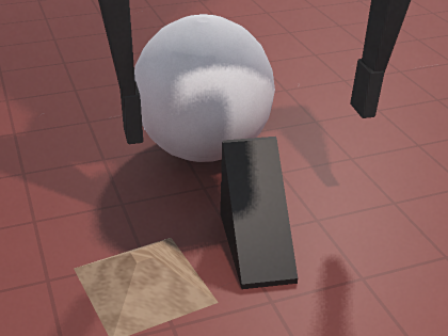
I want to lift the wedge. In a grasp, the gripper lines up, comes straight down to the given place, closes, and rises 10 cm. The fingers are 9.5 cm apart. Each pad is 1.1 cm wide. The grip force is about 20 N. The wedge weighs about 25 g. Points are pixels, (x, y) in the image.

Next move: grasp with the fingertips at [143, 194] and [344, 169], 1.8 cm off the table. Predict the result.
It's held firmly, and lifts cleanly.
